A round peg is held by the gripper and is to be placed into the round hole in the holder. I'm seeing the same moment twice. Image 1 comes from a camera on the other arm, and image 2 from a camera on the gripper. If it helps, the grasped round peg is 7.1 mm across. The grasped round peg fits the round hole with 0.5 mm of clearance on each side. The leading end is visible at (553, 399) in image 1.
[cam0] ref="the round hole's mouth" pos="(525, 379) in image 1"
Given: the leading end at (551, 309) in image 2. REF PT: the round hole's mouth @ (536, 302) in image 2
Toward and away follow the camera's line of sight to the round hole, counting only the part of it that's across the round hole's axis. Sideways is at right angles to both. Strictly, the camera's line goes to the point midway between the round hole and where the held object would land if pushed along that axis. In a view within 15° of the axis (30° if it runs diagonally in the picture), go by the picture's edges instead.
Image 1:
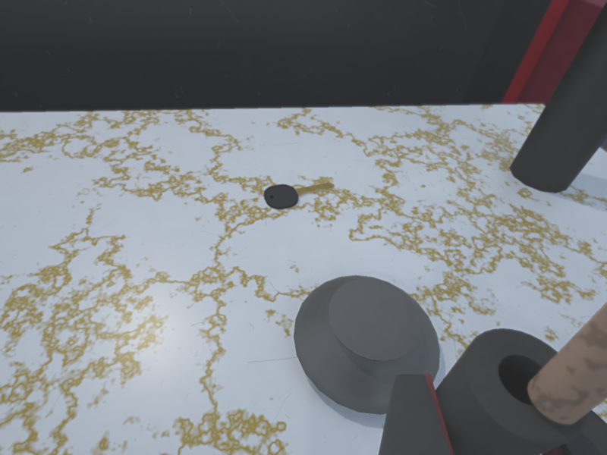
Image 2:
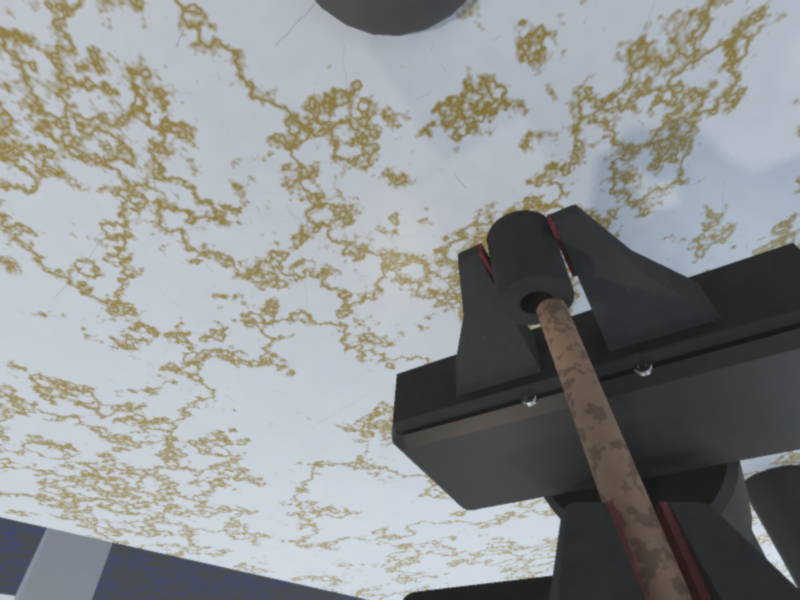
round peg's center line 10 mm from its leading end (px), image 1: (592, 364)
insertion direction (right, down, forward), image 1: [0.00, 0.69, 0.72]
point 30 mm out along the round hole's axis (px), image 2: (565, 414)
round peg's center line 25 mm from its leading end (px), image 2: (582, 389)
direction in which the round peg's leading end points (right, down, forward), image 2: [0.00, -0.63, 0.78]
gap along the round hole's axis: 0.7 mm
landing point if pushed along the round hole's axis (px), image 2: (550, 307)
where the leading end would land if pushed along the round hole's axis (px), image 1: (550, 401)
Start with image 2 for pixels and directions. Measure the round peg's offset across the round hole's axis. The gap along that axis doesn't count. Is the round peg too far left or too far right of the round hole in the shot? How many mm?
Right, 2.9 mm
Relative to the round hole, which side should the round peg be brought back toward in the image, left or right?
Left
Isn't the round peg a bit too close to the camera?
No
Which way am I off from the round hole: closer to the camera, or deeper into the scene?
Deeper into the scene.
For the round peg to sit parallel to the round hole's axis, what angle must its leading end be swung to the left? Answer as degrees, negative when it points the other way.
-3
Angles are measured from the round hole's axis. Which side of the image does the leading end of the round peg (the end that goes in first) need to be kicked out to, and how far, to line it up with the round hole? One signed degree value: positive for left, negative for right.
-3°
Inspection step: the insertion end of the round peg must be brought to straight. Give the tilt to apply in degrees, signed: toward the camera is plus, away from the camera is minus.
8°
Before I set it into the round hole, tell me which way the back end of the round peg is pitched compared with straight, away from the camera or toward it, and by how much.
Toward the camera by 8°
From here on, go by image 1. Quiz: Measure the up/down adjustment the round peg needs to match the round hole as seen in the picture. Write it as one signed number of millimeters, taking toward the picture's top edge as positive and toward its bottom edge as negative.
+4.1 mm
